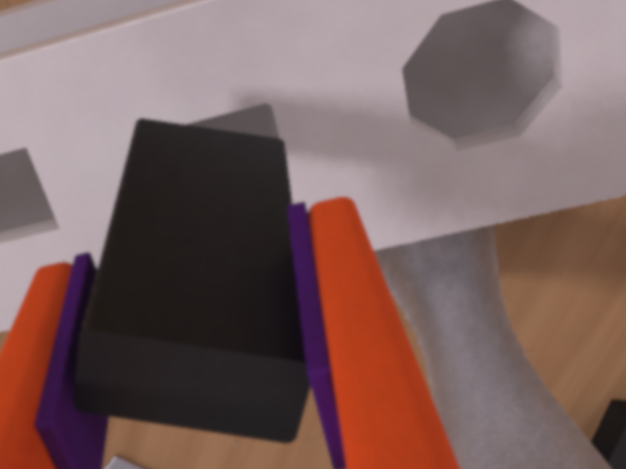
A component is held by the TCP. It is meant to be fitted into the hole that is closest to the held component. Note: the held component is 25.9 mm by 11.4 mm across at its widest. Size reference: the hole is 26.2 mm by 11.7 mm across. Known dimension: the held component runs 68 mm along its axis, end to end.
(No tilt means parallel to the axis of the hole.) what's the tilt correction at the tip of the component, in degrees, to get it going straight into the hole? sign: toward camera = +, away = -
+4°

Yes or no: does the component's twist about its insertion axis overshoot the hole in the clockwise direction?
Yes

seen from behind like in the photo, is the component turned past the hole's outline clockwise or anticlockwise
clockwise

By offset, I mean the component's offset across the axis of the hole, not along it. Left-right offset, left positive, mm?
1 mm

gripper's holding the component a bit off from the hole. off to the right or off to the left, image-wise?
to the left

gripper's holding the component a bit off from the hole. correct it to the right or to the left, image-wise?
to the right

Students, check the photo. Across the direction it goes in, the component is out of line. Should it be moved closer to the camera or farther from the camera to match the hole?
Farther

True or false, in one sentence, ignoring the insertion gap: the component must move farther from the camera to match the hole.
True, it must move farther from the camera.

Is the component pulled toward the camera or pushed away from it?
pulled

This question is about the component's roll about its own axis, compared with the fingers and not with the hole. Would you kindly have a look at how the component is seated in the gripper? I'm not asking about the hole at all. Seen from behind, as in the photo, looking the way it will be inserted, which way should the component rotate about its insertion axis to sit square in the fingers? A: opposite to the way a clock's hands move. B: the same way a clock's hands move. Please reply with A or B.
A

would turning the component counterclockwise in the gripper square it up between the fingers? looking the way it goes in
yes
